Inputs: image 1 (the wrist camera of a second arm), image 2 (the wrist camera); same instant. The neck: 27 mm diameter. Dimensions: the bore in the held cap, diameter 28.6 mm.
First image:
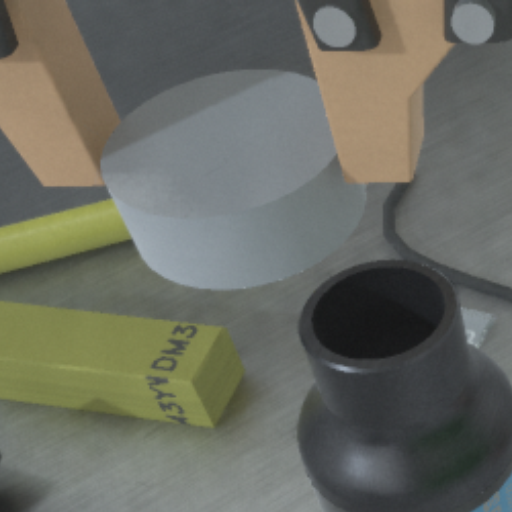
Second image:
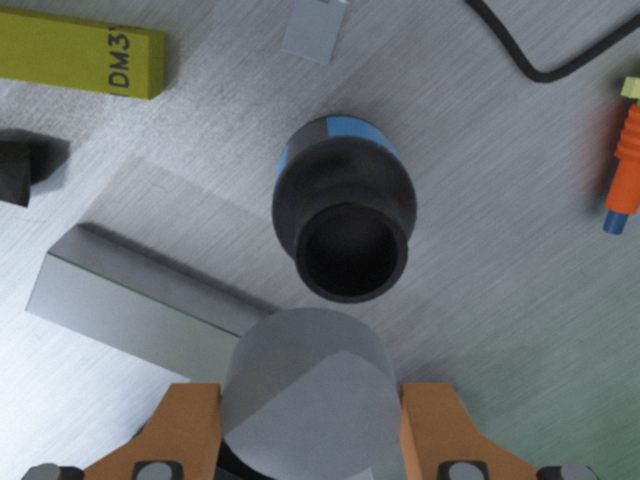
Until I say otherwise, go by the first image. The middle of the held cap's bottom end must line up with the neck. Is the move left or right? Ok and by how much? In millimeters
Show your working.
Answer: Leading end at (252, 212), neck at (378, 311)
Gap along the axis ≈ 29.0 mm
Pushed straight on, it lands at (306, 360)
Its miss has a component of 83.4 px left
Scale that way ≈ 6.25 px/mm
Offset = 83.4 / 6.25 = 13.3 mm
Final answer: 13.3 mm right
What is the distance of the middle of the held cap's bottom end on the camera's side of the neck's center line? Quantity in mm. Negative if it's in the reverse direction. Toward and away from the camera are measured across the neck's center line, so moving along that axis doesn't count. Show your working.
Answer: The first image: leading end at (252, 212), neck at (378, 311)
The second image: leading end at (310, 375), neck at (351, 256)
Let g be the gap along the axis, d the offset away from the first image's camera, and s the offset to the right in the first image
s ≈ -13.3 mm
In the first image it looks 17.0 mm out along the axis: 0.75 g + 0.66 d + 0.03 s = 17.0
In the second image it looks 21.6 mm out along the axis: 0.45 g - 0.87 d - 0.2 s = 21.6
Solving: g = 29.1 mm, d = -6.7 mm
Final answer: +6.7
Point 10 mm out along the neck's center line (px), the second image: (354, 276)
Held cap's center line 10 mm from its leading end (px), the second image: (310, 413)
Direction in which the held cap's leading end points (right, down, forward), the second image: [0.00, -0.43, 0.90]
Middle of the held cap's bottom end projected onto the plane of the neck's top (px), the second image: (310, 298)
